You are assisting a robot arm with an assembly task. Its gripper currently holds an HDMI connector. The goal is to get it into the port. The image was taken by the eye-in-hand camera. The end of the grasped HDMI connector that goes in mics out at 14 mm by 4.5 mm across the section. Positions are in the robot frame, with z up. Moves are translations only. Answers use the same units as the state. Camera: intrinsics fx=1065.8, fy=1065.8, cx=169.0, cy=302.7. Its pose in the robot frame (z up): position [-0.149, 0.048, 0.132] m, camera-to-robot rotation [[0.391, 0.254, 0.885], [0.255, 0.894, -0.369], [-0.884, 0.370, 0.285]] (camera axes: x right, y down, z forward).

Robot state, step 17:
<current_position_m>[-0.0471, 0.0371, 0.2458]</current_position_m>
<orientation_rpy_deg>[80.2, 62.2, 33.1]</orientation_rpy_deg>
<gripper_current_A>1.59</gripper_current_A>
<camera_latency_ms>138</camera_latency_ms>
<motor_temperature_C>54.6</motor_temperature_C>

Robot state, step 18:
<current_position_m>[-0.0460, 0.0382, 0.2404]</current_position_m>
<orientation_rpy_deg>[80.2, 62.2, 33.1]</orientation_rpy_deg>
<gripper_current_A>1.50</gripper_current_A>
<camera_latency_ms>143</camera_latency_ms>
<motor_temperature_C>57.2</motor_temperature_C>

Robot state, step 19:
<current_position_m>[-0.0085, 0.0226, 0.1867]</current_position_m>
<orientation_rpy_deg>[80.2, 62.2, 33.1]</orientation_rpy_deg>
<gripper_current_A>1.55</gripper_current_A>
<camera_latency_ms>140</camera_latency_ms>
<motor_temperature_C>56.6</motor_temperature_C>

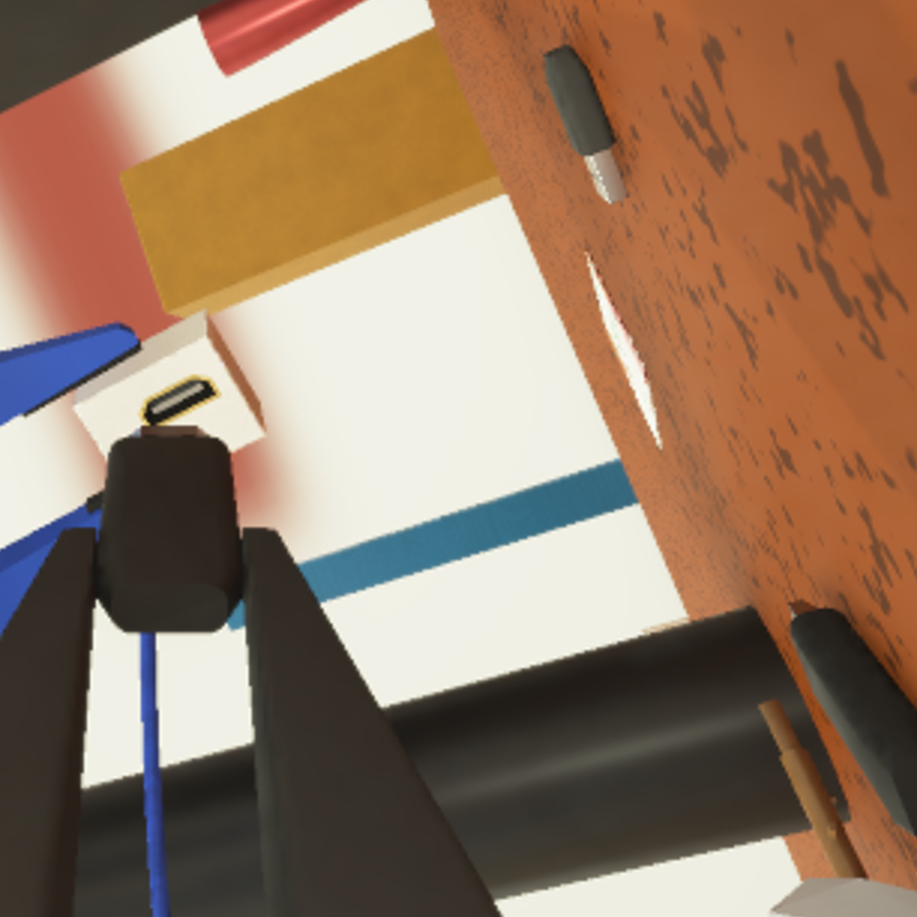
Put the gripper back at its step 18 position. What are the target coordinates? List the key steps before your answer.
Now at [-0.0085, 0.0226, 0.1867]
Move by [-0.0375, 0.0156, 0.0537]
x: -0.0085 - 0.0375 = -0.0460
y: 0.0226 + 0.0156 = 0.0382
z: 0.1867 + 0.0537 = 0.2404
=> [-0.0460, 0.0382, 0.2404]

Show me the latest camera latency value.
140 ms
